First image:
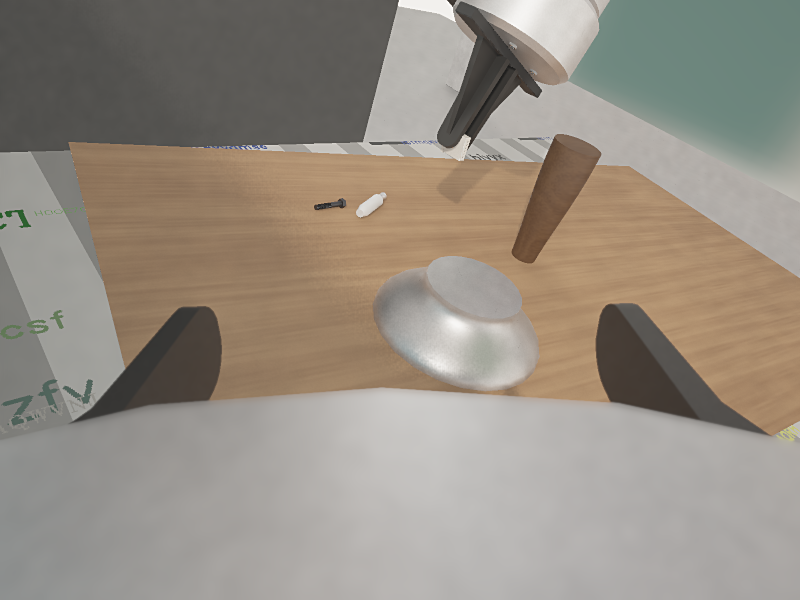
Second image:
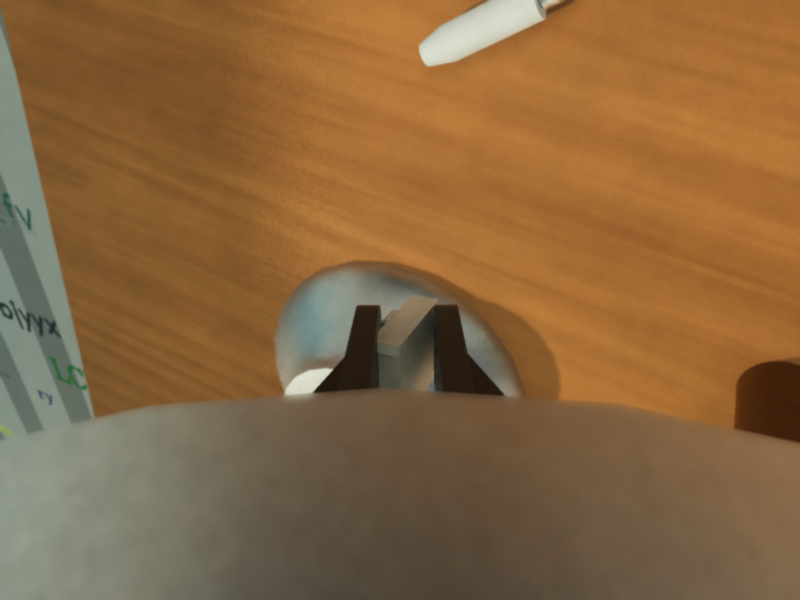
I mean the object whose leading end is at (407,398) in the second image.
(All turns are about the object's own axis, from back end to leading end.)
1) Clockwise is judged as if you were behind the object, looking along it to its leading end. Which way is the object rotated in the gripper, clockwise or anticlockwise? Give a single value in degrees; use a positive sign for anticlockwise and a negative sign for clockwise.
-24

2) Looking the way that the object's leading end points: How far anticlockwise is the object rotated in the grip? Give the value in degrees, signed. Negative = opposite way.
-24

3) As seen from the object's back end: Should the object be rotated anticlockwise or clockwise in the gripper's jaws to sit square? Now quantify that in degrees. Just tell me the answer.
24 degrees anticlockwise

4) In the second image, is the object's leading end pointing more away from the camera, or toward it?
away
